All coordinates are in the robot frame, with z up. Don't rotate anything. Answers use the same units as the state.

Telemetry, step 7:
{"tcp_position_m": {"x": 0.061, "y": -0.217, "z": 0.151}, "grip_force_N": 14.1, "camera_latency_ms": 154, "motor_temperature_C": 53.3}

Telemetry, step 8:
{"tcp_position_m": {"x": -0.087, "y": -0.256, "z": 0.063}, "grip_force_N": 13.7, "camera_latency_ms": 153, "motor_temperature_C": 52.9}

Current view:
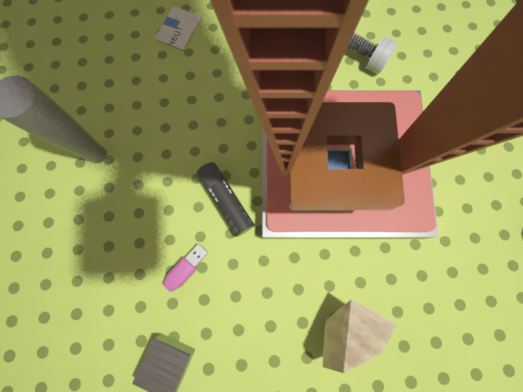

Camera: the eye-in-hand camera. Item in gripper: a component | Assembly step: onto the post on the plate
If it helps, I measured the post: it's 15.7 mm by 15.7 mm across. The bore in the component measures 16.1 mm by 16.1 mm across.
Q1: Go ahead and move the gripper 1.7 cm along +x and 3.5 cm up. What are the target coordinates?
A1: {"x": -0.070, "y": -0.256, "z": 0.098}
